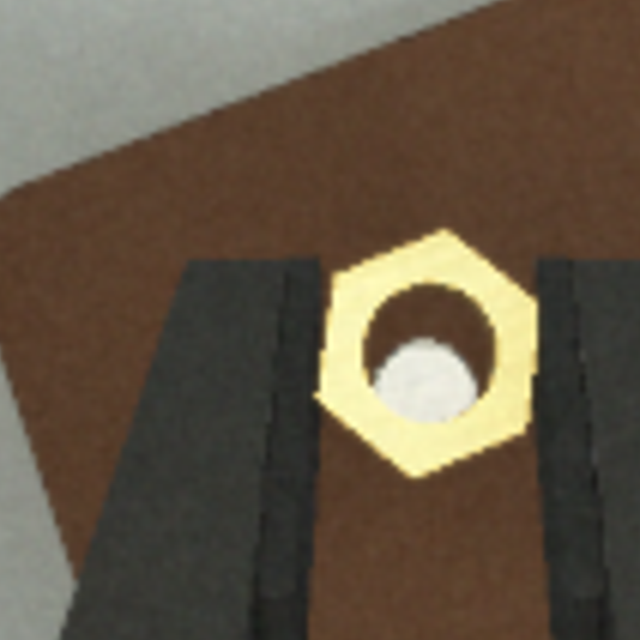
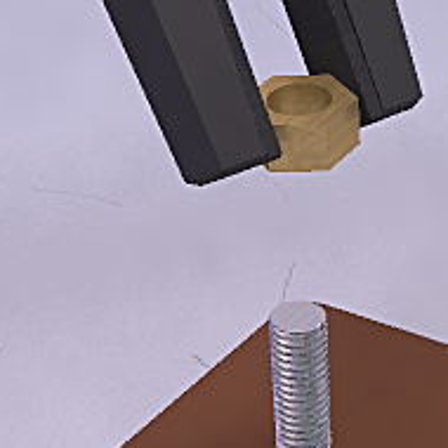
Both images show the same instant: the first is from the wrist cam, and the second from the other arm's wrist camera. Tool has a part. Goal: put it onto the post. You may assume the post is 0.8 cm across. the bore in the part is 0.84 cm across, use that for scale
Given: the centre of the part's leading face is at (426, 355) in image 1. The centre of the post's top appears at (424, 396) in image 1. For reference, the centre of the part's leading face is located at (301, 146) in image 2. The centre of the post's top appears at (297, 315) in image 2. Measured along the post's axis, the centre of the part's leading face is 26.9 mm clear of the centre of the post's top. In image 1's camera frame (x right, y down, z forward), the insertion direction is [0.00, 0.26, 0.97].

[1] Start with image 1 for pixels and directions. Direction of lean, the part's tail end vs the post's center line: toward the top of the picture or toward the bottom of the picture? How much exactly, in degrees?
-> Up, 1.8°
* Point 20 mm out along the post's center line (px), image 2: (290, 185)
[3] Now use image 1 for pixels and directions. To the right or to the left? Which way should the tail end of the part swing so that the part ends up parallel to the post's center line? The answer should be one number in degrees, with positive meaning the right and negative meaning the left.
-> -1.8
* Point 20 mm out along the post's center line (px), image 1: (425, 402)
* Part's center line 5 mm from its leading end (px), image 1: (429, 353)
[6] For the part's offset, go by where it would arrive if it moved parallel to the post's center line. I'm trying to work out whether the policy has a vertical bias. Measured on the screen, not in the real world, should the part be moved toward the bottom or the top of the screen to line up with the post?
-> Bottom
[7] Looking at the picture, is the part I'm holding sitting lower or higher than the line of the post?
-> higher
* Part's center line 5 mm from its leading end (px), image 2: (299, 112)
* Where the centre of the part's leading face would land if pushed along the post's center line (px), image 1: (425, 354)
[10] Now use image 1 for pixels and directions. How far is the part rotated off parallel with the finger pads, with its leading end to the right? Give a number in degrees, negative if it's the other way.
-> -1.7
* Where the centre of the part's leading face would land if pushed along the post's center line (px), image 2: (310, 325)
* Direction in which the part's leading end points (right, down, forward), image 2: [0.04, 0.88, 0.47]
